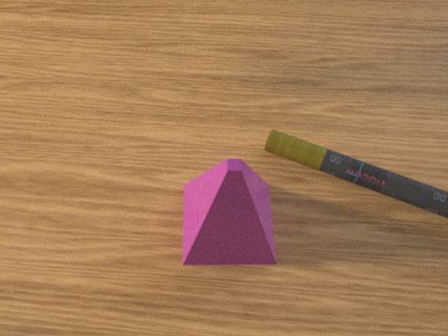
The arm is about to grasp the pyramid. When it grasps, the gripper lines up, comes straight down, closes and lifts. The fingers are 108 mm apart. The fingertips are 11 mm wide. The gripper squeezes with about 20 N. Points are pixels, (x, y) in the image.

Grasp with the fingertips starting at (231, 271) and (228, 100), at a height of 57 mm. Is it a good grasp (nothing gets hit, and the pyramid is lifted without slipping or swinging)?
Yes.
